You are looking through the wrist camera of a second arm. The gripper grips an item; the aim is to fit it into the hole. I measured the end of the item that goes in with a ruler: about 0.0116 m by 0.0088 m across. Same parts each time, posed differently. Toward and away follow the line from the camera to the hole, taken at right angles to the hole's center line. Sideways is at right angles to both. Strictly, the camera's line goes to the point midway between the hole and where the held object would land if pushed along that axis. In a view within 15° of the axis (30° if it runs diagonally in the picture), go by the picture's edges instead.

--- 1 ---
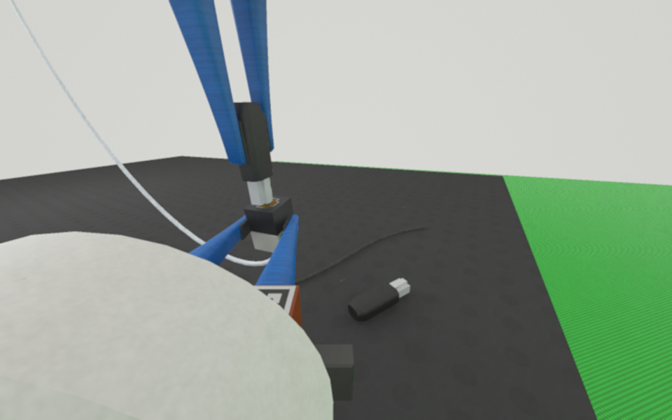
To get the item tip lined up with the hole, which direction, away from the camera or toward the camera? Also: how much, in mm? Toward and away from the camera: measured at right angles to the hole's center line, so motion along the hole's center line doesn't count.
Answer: 3.0 mm away

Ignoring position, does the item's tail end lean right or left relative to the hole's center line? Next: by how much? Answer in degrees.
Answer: 3 degrees right

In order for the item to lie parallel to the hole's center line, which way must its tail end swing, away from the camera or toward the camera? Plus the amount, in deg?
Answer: 3 degrees toward

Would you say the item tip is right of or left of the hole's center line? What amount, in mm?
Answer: 3.0 mm left

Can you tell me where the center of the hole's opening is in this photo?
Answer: [268, 202]

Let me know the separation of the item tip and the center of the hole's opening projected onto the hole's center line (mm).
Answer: 3.0

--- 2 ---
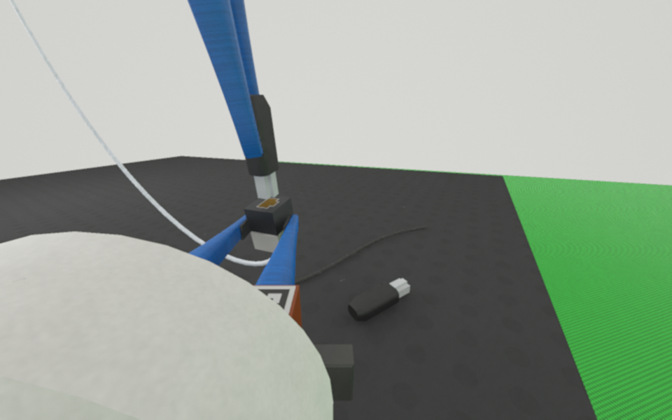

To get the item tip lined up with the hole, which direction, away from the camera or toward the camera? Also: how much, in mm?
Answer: 1.1 mm away

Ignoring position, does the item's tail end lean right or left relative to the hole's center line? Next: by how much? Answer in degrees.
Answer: 2 degrees right

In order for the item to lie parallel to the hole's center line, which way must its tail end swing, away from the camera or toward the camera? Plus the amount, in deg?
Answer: 2 degrees away

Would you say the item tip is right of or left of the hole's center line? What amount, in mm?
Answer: 1.3 mm right

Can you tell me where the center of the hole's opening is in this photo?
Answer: [268, 202]

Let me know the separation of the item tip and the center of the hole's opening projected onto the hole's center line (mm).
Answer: 5.8

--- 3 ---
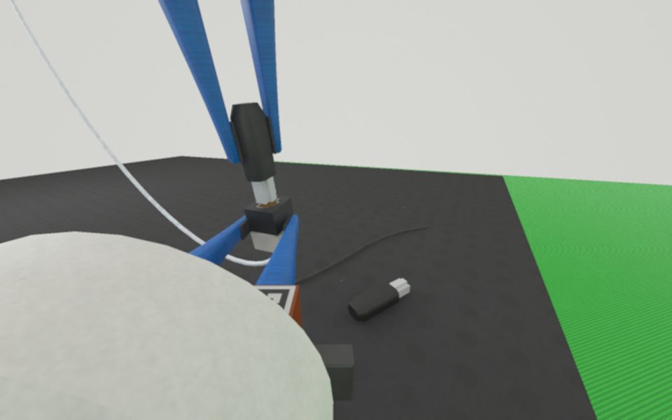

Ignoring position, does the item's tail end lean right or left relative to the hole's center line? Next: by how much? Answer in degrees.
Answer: 0 degrees

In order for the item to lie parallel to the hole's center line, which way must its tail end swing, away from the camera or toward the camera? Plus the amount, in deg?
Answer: 0 degrees

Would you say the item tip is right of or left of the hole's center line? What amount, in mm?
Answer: 0.1 mm left

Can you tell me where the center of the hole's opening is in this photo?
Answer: [268, 202]

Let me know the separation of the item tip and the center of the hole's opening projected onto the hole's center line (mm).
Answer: 2.3

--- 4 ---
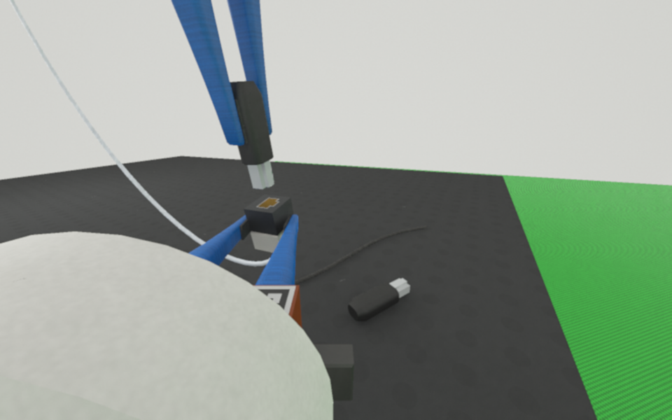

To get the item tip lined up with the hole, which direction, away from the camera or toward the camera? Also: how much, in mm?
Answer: 0.0 mm

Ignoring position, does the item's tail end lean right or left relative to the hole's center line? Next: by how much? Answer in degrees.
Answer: 0 degrees

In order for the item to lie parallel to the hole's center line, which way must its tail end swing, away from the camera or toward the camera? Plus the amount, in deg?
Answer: 0 degrees

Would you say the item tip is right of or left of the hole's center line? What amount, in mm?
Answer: 0.0 mm

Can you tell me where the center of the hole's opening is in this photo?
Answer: [268, 202]

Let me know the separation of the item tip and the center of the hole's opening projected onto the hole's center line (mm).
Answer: 11.8

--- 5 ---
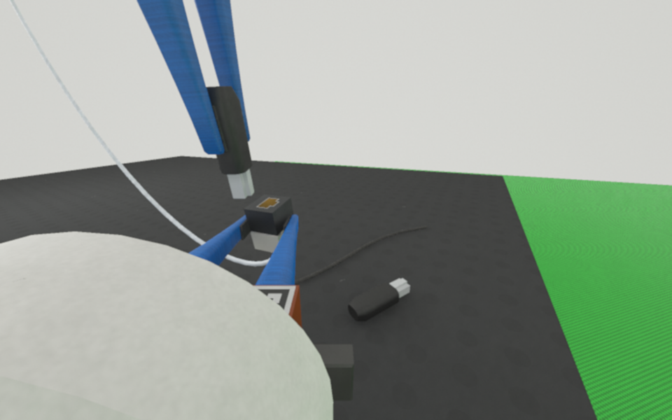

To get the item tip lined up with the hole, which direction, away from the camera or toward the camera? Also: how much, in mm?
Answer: 3.6 mm away

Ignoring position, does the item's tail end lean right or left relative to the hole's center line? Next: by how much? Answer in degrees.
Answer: 2 degrees right

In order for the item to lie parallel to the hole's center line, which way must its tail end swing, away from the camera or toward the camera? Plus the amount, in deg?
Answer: 2 degrees away

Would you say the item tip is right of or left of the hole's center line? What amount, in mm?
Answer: 12.3 mm left

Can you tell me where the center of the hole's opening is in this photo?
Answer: [268, 202]

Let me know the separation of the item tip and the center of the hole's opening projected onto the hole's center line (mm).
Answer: 10.3

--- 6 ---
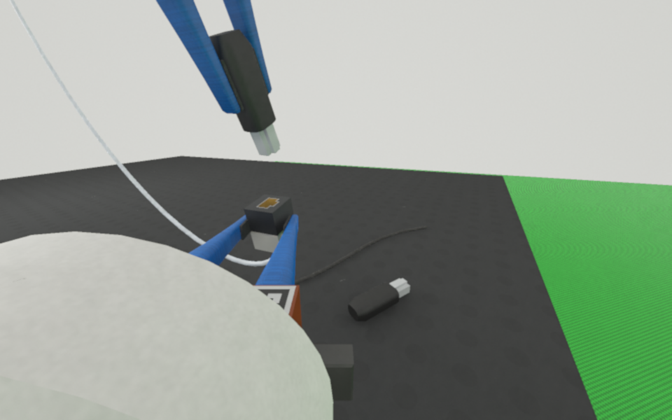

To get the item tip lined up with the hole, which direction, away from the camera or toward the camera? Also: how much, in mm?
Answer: 1.7 mm toward

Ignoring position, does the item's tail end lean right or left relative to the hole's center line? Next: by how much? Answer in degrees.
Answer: 10 degrees left

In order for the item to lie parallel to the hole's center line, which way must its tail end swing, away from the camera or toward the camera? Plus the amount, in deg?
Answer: 13 degrees away

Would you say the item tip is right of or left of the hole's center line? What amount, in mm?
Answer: 7.5 mm right

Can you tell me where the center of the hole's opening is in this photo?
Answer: [268, 202]

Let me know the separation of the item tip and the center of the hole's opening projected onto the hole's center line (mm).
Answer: 31.2
